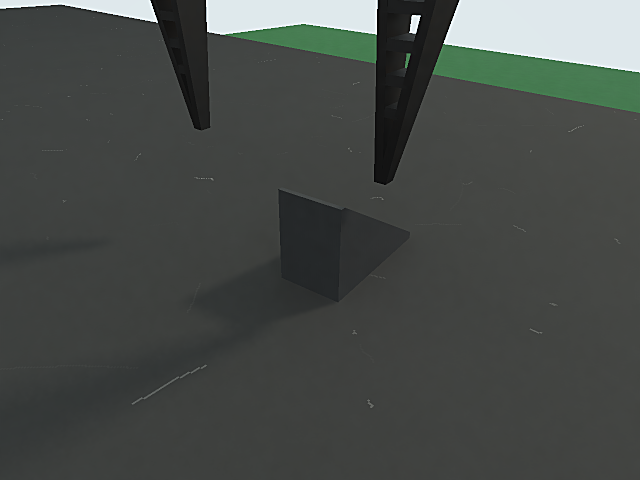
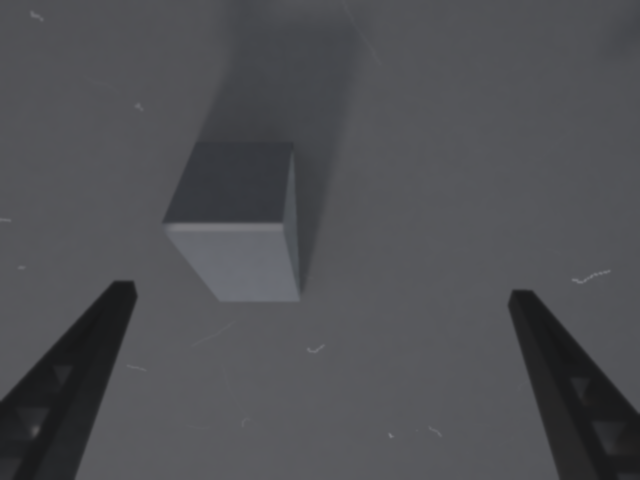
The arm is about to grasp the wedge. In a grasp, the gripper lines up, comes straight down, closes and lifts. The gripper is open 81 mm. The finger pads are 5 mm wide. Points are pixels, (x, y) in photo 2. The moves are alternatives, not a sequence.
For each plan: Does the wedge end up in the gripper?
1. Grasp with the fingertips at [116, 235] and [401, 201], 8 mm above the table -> Yes.
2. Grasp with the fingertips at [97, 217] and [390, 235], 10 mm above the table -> Yes.
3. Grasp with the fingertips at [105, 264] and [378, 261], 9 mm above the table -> Yes.
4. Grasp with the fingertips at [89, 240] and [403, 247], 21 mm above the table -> Yes.
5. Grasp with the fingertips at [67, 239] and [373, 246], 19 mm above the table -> Yes.
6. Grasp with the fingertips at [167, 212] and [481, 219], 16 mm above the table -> Yes.
